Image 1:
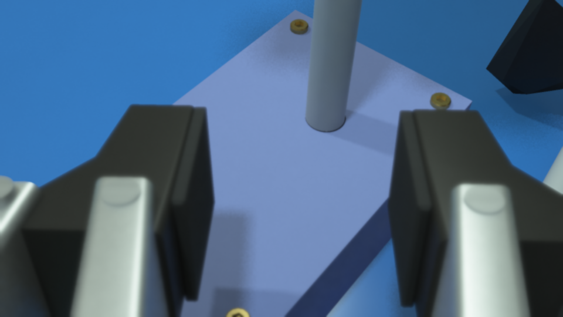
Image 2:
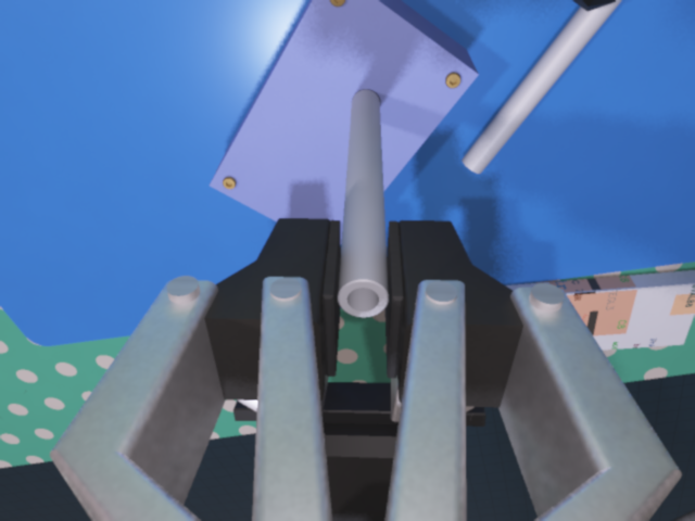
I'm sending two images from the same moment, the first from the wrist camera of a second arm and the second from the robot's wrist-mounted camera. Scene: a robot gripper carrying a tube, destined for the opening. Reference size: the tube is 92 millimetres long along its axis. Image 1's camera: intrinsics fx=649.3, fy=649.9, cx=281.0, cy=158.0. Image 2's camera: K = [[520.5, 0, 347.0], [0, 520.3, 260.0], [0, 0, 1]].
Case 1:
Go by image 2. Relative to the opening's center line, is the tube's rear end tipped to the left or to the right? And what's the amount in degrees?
0 degrees
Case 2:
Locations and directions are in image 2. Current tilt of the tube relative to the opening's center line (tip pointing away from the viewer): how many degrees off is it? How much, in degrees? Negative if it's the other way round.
0
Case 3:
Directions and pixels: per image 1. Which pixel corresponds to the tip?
(325, 116)
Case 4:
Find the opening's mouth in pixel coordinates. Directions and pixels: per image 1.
(325, 117)
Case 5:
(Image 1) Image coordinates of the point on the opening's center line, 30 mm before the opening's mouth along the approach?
(337, 8)
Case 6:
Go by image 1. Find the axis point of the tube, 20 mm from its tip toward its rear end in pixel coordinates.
(332, 48)
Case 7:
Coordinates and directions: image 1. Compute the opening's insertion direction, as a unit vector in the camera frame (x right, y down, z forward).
[-0.02, 0.64, 0.77]
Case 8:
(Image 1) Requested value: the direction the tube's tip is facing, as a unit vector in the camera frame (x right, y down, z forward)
[-0.03, 0.64, 0.77]
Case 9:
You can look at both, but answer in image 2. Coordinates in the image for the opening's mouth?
(366, 103)
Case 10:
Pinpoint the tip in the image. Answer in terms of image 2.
(365, 103)
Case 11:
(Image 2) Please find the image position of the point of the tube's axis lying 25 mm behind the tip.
(365, 137)
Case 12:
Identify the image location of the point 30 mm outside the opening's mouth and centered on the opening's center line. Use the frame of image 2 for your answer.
(365, 145)
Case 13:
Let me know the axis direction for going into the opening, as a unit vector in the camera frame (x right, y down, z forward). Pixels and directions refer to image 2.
[0.04, -0.62, 0.79]
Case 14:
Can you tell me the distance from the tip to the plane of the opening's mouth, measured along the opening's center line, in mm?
0.2
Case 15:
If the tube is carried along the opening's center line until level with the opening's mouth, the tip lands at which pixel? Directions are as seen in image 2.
(365, 103)
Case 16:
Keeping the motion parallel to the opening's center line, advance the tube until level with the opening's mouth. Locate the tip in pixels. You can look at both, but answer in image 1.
(324, 117)
